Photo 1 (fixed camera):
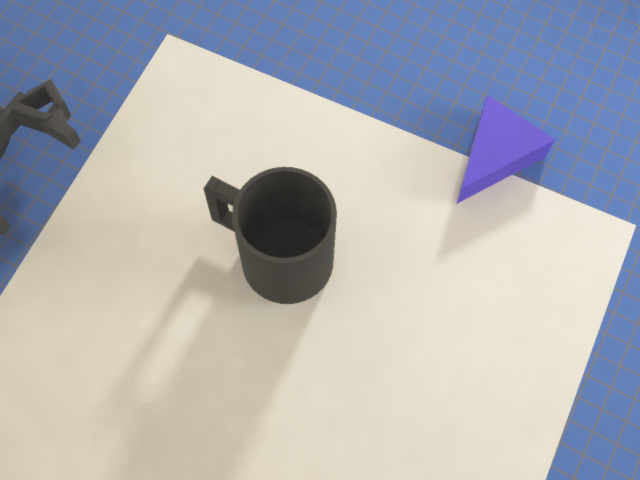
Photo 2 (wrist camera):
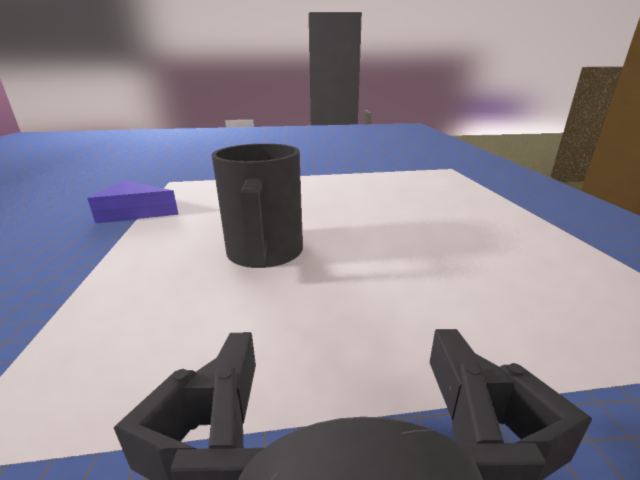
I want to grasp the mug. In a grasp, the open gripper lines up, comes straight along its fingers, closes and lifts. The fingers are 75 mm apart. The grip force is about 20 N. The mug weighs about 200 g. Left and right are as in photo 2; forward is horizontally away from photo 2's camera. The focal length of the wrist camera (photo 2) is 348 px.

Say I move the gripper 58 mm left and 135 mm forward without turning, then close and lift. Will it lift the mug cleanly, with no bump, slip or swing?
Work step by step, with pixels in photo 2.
Open fingertips: (209, 222) and (306, 220)
Their height above the table: 47 mm
Way in: clear.
The fingers overlap it by 19 mm from their tips.
Width at the pads: 11 mm
Once gripped, the pads press on it head-on.
Weight: about 200 g
Center of mass: (260, 212)
The pads can hold that.
Answer: Yes

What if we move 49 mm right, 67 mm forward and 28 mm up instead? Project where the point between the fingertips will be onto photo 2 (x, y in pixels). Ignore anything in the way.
(424, 223)

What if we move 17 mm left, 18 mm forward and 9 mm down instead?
(305, 335)

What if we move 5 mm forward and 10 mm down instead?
(342, 356)

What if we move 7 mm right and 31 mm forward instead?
(353, 303)

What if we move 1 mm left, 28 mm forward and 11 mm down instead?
(336, 324)

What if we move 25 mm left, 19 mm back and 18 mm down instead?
(282, 416)

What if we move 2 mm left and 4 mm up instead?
(338, 341)
